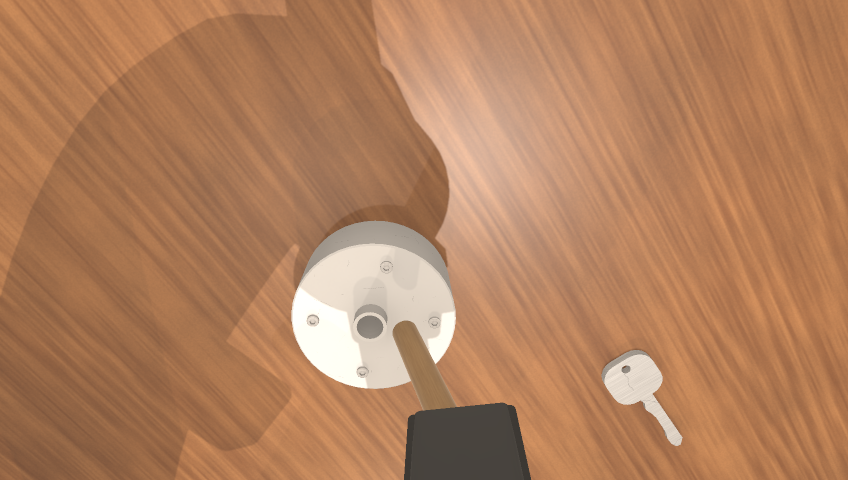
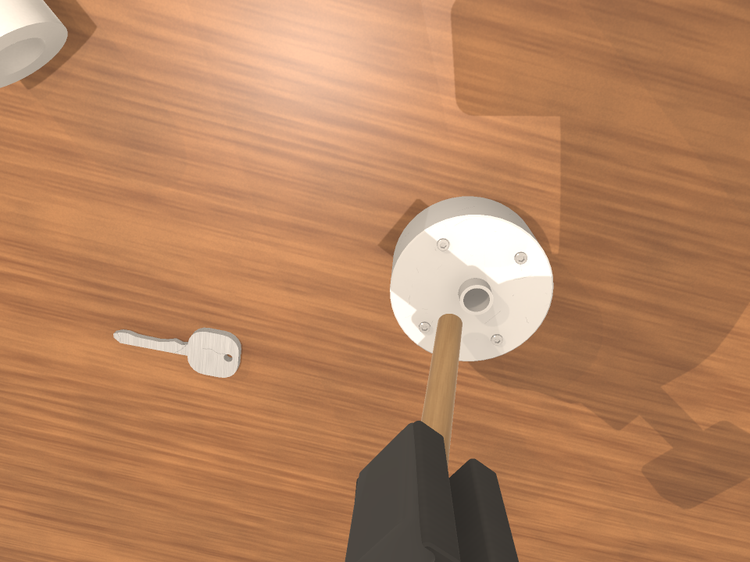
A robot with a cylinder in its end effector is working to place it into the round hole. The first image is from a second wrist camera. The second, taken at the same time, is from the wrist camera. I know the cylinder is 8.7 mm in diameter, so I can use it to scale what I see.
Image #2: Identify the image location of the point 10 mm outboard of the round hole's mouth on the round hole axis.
(479, 313)
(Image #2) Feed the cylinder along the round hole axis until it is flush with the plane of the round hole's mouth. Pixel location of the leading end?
(449, 319)
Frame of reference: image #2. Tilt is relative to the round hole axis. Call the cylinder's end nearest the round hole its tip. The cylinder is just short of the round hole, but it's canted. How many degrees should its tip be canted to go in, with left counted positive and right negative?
+10°
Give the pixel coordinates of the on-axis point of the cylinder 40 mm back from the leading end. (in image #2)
(438, 408)
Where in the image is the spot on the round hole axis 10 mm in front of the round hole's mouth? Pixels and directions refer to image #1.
(368, 342)
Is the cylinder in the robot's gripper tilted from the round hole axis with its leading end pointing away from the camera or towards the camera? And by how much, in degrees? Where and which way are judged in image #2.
towards, 7 deg
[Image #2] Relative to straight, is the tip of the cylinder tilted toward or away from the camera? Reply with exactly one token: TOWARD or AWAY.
TOWARD
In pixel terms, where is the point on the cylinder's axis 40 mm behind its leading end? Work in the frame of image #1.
(436, 400)
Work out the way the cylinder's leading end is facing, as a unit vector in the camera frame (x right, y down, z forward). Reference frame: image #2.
[0.19, -0.53, 0.82]
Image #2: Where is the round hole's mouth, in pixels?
(476, 300)
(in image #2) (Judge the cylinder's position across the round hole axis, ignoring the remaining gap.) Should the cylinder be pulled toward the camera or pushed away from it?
pulled
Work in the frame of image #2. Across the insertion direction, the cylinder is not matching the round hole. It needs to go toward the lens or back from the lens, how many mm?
Toward the lens, 5.8 mm.
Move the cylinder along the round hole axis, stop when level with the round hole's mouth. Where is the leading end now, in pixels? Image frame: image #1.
(404, 327)
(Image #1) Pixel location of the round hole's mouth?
(370, 327)
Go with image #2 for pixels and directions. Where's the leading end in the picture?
(450, 323)
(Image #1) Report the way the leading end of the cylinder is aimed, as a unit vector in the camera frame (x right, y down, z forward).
[-0.25, -0.32, 0.92]
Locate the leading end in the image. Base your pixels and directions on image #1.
(404, 331)
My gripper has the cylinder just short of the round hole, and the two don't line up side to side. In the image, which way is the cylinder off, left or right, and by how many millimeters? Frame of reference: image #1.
Right, 12.1 mm
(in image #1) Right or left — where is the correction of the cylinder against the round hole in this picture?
Left
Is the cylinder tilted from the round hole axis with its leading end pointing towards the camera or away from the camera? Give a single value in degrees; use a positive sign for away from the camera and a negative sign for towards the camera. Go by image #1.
2
